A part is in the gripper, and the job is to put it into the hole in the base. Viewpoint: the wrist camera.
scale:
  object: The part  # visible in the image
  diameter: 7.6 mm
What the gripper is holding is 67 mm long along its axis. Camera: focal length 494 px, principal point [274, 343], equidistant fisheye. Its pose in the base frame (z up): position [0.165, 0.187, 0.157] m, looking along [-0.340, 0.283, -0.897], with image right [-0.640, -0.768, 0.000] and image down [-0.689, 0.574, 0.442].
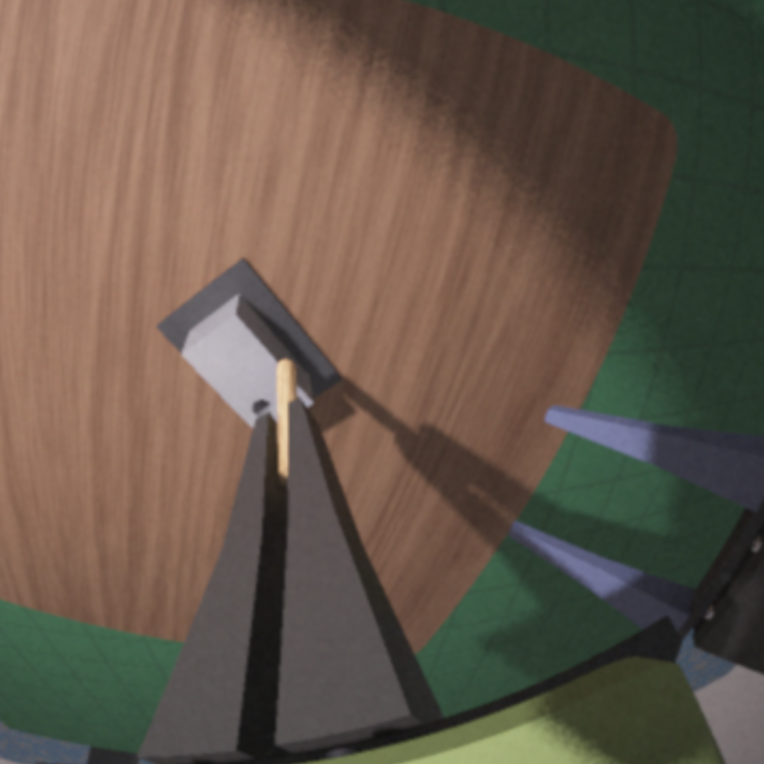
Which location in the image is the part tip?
[286, 368]

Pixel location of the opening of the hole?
[261, 408]

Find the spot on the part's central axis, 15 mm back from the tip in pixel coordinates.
[287, 386]

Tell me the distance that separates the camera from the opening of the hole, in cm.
21.7 cm

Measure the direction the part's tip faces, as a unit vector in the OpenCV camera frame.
[0.00, -0.44, 0.90]

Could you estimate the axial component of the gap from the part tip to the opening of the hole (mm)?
2.4

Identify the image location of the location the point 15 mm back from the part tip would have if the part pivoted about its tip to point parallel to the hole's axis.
[286, 386]

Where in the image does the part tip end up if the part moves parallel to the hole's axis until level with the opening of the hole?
[286, 365]

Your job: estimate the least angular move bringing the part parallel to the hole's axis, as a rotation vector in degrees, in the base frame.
[0, 0, 0]

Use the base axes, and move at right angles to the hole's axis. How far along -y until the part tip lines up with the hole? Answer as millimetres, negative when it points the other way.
-21.7

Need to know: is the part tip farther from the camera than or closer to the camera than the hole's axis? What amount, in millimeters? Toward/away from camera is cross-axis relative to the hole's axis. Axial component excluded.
21.5 mm closer

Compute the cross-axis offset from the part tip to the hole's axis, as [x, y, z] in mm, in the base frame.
[-9.9, 21.7, 0.0]

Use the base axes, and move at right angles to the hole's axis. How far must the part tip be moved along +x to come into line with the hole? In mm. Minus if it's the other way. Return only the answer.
-9.9
